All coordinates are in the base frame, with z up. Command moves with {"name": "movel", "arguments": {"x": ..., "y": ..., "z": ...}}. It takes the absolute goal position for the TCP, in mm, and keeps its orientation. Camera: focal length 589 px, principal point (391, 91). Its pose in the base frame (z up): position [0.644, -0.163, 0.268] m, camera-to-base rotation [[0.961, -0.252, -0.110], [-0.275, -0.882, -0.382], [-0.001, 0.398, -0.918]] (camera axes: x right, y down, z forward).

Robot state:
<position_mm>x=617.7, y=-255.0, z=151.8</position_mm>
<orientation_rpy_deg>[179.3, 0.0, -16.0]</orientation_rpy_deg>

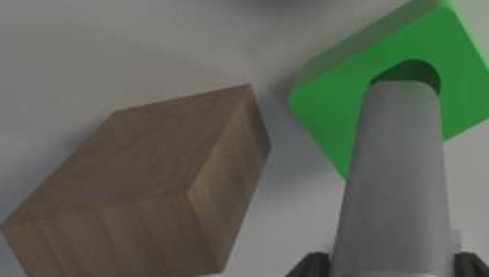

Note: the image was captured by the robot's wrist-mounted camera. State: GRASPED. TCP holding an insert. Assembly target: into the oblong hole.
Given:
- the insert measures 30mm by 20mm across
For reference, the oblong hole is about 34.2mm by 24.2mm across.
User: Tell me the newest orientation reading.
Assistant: [179.3, 0.0, -16.0]

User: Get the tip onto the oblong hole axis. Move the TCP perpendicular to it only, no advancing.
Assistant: {"name": "movel", "arguments": {"x": 617.4, "y": -262.1, "z": 151.8}}

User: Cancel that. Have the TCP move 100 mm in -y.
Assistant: {"name": "movel", "arguments": {"x": 617.7, "y": -355.0, "z": 151.8}}
